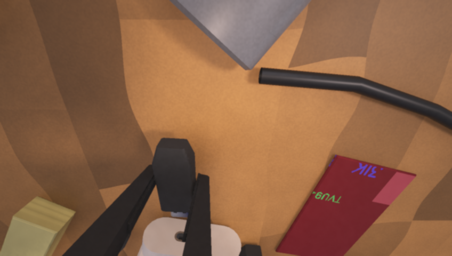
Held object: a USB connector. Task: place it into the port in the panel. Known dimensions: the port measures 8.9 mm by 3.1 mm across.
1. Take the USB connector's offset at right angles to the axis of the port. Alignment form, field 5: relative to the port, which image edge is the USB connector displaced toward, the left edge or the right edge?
Left edge

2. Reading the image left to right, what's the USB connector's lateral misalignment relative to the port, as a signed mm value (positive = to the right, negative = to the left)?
-4.2 mm

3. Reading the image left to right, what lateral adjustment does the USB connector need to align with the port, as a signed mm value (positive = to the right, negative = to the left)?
+4.2 mm

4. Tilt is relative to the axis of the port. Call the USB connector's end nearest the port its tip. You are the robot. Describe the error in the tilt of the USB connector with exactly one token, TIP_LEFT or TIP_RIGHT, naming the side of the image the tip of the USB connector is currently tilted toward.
TIP_RIGHT

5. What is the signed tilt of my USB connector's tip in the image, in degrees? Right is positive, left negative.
11°

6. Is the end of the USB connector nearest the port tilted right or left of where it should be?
right

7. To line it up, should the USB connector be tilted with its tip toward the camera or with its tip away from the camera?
Tilt it 4° with its tip toward the camera.

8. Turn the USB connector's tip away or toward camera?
toward

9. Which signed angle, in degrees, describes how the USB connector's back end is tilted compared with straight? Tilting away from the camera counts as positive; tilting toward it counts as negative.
-4°
